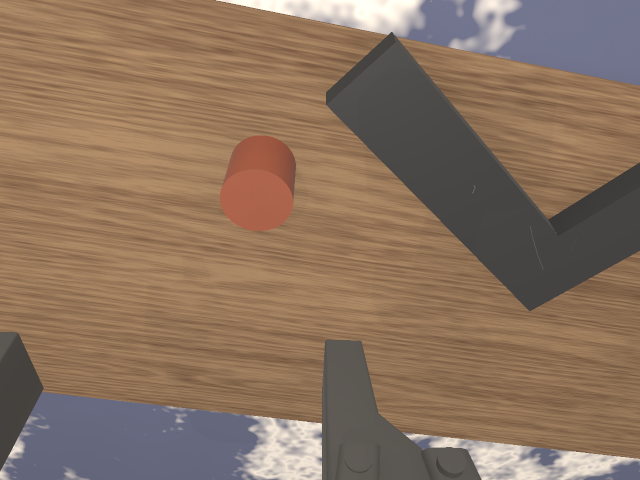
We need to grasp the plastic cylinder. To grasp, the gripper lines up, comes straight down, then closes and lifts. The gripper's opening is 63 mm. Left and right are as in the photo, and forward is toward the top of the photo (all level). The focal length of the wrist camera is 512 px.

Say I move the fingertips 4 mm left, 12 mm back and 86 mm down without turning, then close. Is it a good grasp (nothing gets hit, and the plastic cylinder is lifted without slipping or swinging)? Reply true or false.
true

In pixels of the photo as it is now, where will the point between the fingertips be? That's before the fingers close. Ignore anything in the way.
[225, 200]

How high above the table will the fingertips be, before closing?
17 mm
